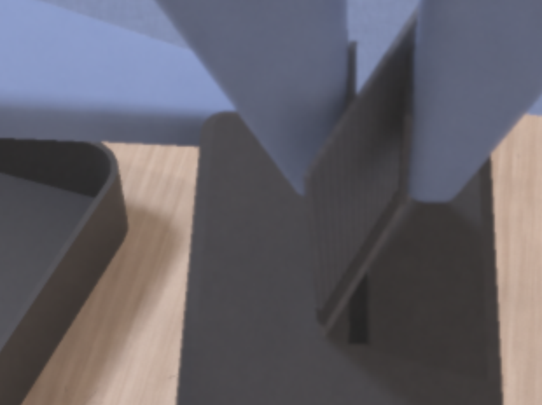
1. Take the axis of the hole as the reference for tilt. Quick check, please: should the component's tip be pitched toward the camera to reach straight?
Yes
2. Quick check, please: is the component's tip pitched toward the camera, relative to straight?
No
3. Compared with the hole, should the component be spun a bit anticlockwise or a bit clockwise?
anticlockwise
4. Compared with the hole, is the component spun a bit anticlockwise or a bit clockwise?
clockwise
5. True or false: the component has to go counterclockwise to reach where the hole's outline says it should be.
True.
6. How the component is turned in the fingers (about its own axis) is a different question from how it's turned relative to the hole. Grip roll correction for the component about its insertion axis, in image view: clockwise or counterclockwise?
counterclockwise
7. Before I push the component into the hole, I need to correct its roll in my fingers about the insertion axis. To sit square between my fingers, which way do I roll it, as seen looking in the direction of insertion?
Counterclockwise
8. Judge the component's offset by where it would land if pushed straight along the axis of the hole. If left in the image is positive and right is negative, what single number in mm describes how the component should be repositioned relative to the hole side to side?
+1.7 mm
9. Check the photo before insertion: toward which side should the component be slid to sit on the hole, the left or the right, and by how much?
The left, 1.7 mm
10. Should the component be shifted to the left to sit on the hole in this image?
Yes
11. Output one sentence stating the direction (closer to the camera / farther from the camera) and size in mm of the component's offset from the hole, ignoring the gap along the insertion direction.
The component is 1.3 mm closer to the camera.
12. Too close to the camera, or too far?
Too close.
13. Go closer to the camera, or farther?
Farther.
